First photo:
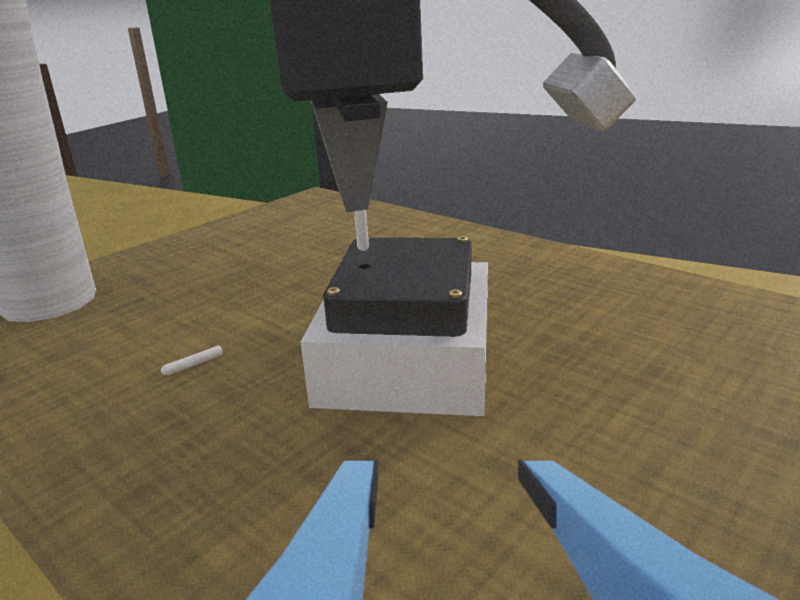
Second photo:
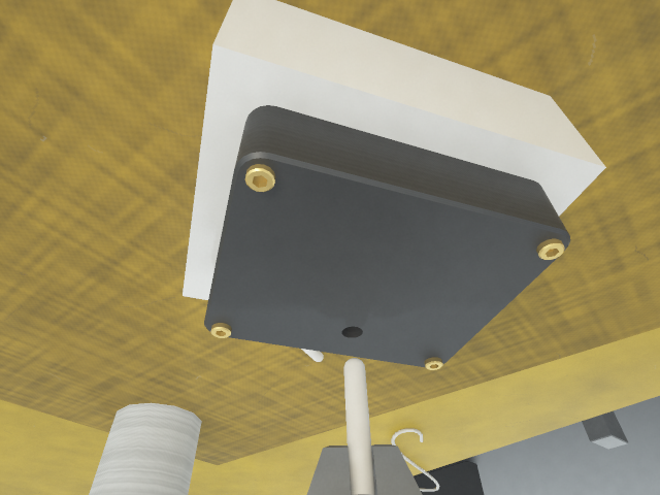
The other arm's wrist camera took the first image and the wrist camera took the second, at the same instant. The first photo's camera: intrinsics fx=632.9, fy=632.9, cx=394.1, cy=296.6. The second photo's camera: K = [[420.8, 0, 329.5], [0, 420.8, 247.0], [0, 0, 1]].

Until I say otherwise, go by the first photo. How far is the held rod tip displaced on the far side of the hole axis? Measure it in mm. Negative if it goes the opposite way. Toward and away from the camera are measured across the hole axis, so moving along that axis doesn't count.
0
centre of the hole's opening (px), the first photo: (364, 266)
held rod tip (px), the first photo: (363, 250)
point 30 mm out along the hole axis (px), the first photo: (360, 213)
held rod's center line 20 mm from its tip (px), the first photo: (360, 214)
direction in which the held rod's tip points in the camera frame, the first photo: [0.06, 0.89, 0.45]
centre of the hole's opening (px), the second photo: (352, 332)
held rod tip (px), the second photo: (353, 359)
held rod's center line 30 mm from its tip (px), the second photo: (361, 470)
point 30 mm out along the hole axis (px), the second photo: (358, 431)
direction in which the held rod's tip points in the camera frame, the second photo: [-0.02, -0.74, 0.68]
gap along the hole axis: 9 mm
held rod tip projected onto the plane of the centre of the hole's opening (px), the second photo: (352, 332)
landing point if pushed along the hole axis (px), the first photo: (364, 266)
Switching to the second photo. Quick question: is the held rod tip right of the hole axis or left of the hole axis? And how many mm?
0 mm
